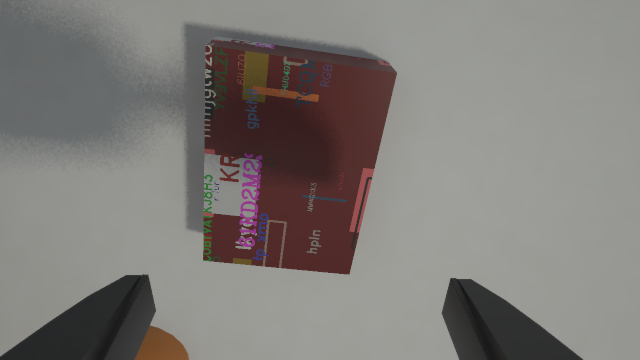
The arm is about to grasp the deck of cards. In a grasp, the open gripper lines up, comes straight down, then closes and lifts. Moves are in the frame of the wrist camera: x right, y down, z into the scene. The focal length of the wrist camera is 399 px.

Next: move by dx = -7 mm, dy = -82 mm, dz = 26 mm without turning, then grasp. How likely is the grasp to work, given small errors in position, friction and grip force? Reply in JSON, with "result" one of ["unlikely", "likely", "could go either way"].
{"result": "unlikely"}

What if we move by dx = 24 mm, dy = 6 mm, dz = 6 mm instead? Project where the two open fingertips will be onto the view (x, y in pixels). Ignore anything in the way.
[249, 309] and [524, 311]

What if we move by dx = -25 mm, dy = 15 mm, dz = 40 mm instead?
[128, 303] and [341, 305]
